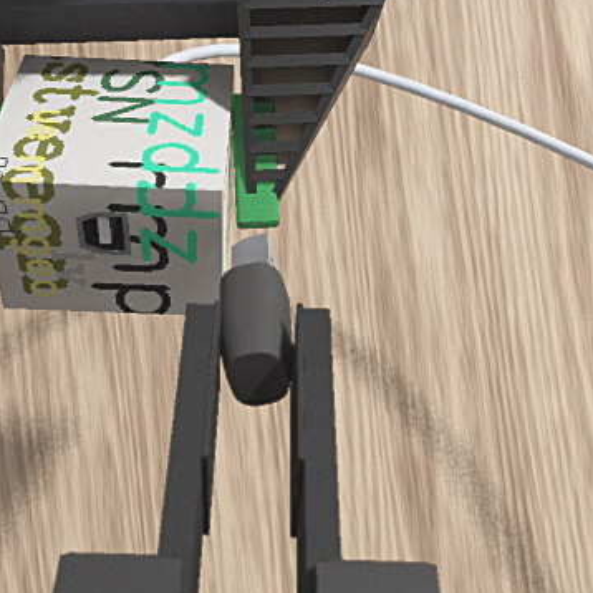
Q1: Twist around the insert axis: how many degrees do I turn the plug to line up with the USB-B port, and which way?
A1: 17.2°, clockwise
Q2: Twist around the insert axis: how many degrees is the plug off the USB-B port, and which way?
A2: 17.2°, counterclockwise
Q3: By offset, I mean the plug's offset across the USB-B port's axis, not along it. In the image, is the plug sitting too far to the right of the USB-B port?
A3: Yes
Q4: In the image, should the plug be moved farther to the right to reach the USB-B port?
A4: No
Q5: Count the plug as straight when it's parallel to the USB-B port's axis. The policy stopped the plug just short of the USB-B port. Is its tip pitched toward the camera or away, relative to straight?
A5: Its tip is pitched away from the camera.
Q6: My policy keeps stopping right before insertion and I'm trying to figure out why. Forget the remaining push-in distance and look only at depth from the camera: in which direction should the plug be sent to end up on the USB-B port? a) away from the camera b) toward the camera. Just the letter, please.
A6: a
